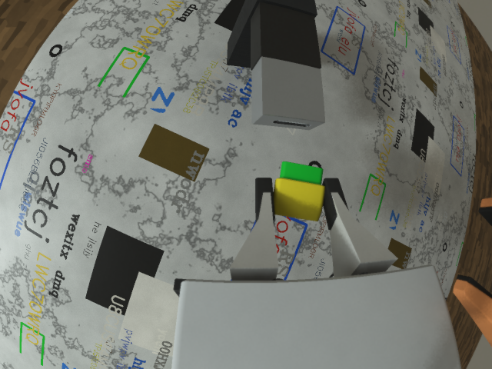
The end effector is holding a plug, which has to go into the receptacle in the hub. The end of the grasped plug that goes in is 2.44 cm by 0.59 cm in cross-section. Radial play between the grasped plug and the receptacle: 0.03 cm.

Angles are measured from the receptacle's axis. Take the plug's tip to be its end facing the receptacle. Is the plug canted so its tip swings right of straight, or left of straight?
Right

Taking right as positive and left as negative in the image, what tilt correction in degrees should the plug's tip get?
-9°

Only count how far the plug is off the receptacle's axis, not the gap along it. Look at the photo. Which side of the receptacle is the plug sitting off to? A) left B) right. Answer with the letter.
B

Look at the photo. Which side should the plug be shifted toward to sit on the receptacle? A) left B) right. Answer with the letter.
A

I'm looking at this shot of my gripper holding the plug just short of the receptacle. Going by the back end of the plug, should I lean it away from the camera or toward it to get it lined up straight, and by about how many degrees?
Away from the camera, 5°

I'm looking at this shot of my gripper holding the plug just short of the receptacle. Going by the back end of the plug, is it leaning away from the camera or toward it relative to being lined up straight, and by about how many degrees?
Toward the camera, 5°

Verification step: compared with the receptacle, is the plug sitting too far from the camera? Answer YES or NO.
NO

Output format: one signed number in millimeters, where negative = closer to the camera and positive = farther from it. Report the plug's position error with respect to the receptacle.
-6

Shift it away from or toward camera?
Away
